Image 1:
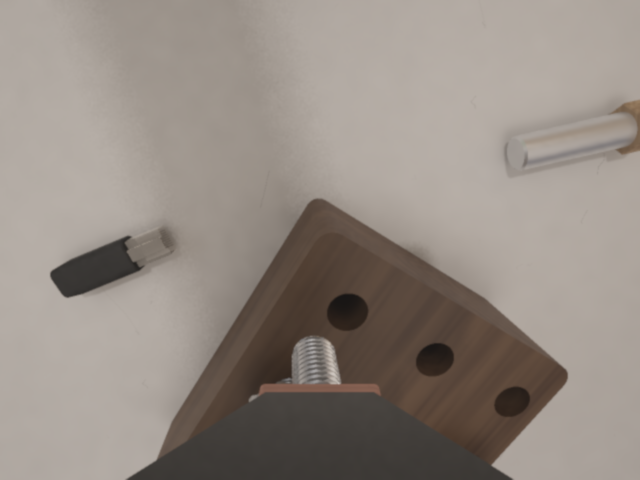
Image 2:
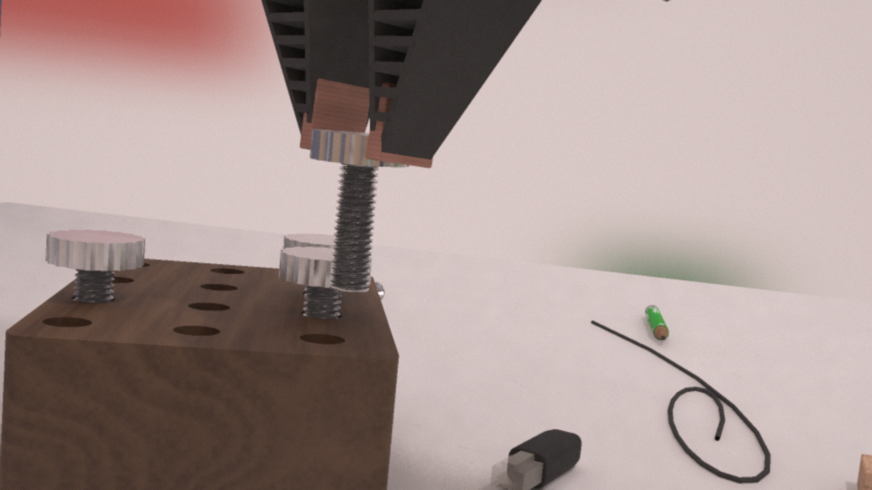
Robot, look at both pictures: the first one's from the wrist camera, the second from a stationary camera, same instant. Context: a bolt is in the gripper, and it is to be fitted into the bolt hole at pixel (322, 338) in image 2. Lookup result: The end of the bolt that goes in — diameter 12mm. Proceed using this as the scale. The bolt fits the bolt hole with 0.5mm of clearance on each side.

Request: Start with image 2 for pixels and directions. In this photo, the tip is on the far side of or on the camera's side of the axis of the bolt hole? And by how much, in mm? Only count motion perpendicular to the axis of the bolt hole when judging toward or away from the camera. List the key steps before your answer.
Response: Image 2: tip at [348, 289], bolt hole at [322, 338]
Image 1: tip at [313, 353], bolt hole at [347, 312]
Let g be the gap along the axis, d the offset away from image 2's camera, and s the offset to the right in image 2
s ≈ 6.4 mm
In image 2 it looks 15.0 mm out along the axis: 0.98 g + 0.22 d = 15.0
In image 1 it looks -12.5 mm across the axis (right is positive): -0.78 d - 0.63 s = -12.5
Solving: g = 12.9 mm, d = 10.9 mm
Answer: 10.9 mm to the far side
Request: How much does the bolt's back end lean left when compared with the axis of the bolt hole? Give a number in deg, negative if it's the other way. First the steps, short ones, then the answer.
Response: Tip at [348, 289]
30 mm back along its center line: [357, 187]
If it were straight, that would be at [357, 187]
The difference has a component of 0.0 px right
At about 3.47 px/mm, that's 0.0 / 3.47 = 0.0 mm
Its back end leans asin(0.0 / 30) = 0° that way
Answer: 0
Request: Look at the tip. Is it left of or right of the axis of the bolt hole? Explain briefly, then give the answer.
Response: Tip at [348, 289], bolt hole at [322, 338]
Gap along the axis ≈ 13.0 mm
Pushed straight in, it lands at [345, 332]
Its miss has a component of 22.3 px right
Scale that way ≈ 3.47 px/mm
Offset = 22.3 / 3.47 = 6.4 mm
Answer: Right
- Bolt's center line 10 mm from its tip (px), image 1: [315, 375]
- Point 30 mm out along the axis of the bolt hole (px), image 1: [366, 373]
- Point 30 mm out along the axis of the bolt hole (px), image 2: [330, 234]
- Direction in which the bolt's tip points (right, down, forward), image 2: [-0.09, 0.99, 0.12]
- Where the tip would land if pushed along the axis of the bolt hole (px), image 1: [311, 329]
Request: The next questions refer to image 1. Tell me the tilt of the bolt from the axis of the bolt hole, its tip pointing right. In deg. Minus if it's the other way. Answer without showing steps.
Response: 0
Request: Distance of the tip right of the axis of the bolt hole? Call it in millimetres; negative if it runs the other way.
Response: -12.2
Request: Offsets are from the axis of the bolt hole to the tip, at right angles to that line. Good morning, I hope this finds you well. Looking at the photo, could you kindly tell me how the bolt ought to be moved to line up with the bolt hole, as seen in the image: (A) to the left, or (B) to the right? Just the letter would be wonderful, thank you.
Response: B
